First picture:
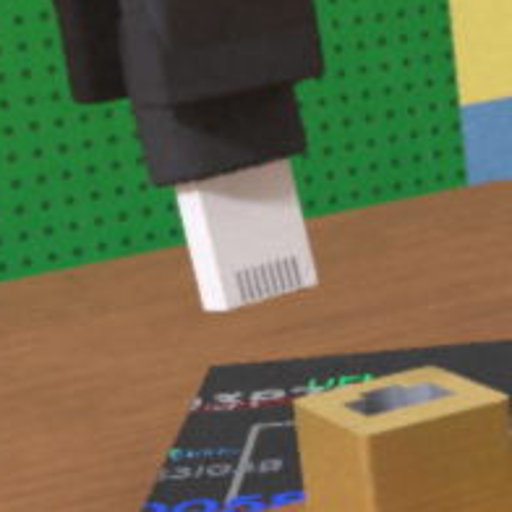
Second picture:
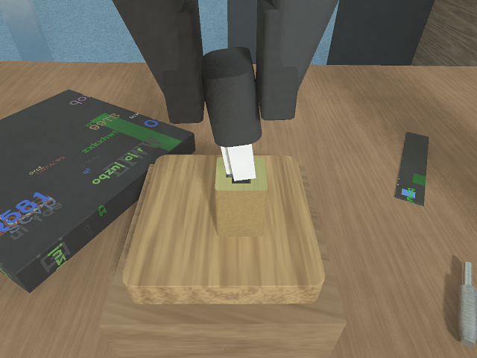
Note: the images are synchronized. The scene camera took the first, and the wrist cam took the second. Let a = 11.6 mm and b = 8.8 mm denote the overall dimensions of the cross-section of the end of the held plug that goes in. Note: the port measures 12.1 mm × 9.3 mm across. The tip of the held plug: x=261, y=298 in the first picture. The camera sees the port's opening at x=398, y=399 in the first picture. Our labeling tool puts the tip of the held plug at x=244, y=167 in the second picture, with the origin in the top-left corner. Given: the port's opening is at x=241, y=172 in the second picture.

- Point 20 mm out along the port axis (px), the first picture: x=380, y=235
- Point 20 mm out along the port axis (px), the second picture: x=242, y=128
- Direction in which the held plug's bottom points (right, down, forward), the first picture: [0.23, 0.97, 0.06]
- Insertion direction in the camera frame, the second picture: [-0.02, 0.76, 0.65]
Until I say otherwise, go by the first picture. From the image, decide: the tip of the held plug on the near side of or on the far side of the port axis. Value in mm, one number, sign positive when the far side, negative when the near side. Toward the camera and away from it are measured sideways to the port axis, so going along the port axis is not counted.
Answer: -7.1
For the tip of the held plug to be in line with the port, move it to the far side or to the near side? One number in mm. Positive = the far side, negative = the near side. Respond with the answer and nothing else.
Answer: 7.1
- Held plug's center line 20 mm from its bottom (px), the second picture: x=235, y=113
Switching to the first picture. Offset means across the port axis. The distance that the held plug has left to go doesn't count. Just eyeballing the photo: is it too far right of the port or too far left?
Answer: It's too far left.
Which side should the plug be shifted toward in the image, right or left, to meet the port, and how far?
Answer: Right, 14.5 mm
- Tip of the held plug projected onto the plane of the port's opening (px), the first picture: x=277, y=430
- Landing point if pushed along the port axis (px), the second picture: x=242, y=202
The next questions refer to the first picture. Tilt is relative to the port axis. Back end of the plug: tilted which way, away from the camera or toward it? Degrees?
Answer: Away from the camera, 6.7°
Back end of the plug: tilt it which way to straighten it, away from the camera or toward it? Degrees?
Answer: Toward the camera, 6.7°
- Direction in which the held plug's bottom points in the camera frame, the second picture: [0.13, 0.71, 0.69]
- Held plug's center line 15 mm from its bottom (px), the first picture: x=230, y=170
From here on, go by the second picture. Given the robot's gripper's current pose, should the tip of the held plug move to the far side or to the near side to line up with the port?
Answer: Far side
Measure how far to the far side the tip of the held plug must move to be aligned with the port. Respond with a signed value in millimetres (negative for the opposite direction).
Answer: 16.1
